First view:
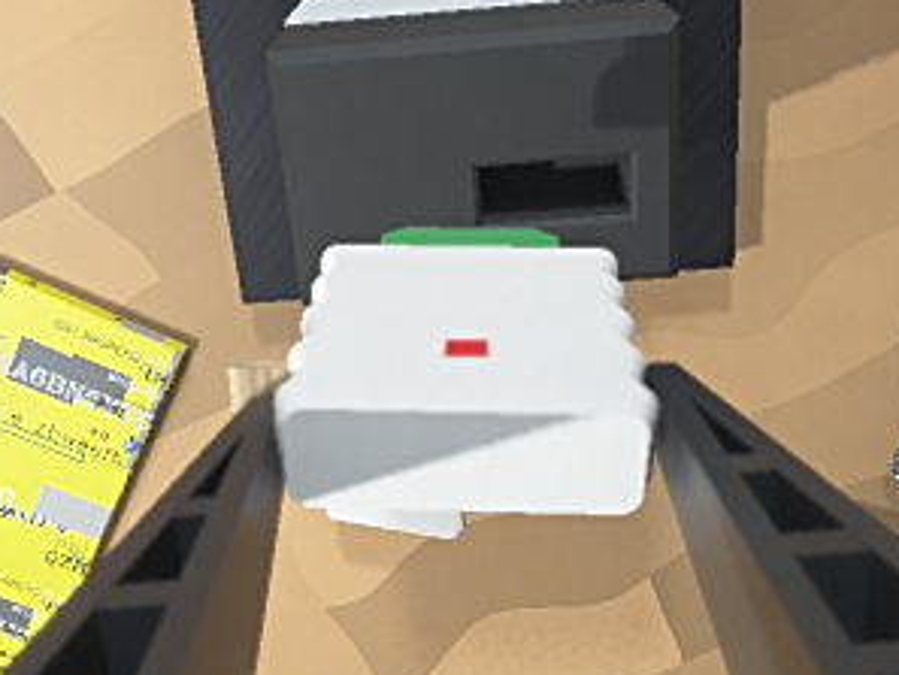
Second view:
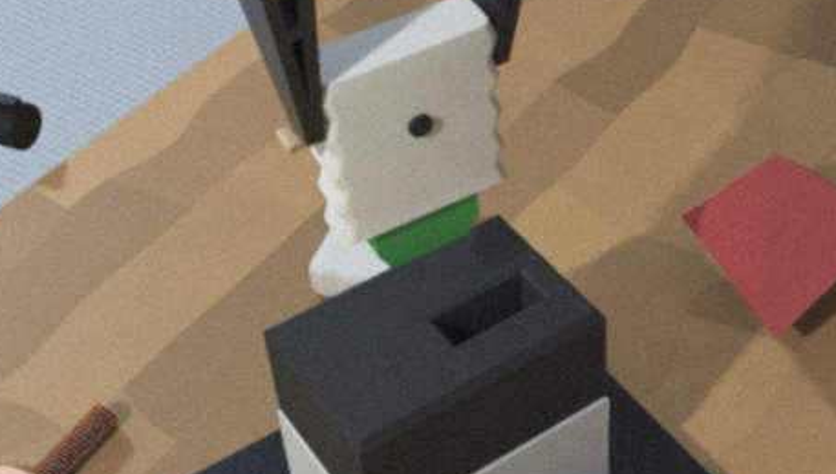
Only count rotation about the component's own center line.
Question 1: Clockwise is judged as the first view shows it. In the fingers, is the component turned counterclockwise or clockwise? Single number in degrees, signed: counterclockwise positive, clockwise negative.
-5
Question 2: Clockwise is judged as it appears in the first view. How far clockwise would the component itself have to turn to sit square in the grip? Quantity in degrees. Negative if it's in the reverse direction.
-5
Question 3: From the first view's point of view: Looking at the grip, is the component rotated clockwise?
Yes
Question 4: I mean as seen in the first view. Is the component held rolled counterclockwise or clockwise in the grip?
Clockwise
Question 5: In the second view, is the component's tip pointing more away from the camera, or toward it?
Away
